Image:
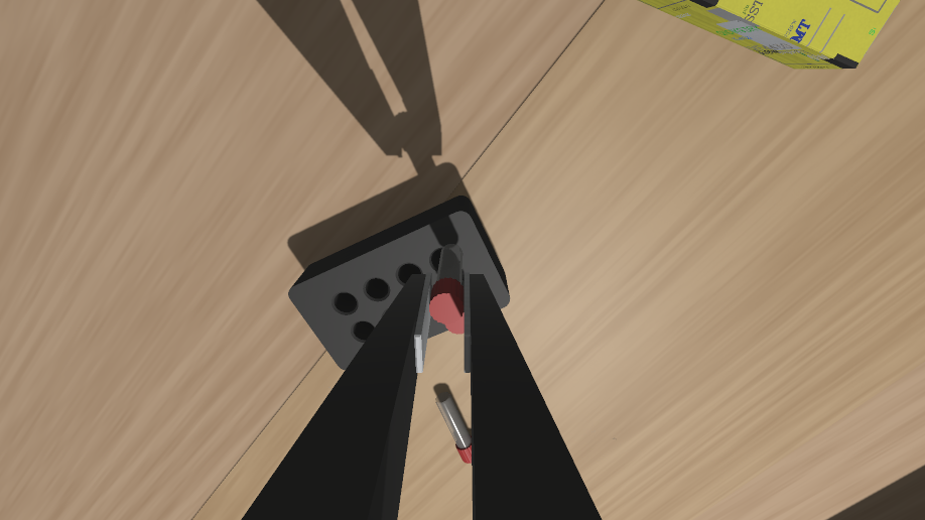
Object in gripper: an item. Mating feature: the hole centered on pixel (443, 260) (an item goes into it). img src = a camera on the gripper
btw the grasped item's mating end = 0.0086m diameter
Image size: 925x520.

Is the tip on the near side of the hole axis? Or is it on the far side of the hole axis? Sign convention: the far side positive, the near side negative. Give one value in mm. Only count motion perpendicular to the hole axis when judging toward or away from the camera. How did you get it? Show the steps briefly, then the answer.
Tip at (451, 253), hole at (443, 260)
Gap along the axis ≈ 5.9 mm
Pushed straight in, it lands at (452, 247)
Its miss has a component of 13.9 px to the near side
Scale that way ≈ 2.27 px/mm
Offset = 13.9 / 2.27 = 6.1 mm
So: -6.1

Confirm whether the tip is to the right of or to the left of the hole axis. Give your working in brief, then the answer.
Tip at (451, 253), hole at (443, 260)
Gap along the axis ≈ 5.9 mm
Pushed straight in, it lands at (452, 247)
Its miss has a component of 7.9 px right
Scale that way ≈ 2.47 px/mm
Offset = 7.9 / 2.47 = 3.2 mm
So: right

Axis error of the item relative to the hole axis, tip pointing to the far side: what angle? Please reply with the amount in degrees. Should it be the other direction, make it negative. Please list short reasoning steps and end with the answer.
If it were straight, the item would be seen about 23° from end-on
It's seen about 22° from end-on
Its tail end leans 23 - 22 = 1° to the near side, so its tip points to the far side
So: +1
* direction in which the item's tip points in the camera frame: [0.01, -0.40, 0.92]
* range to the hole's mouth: 17.9 cm
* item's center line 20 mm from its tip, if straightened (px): (450, 274)
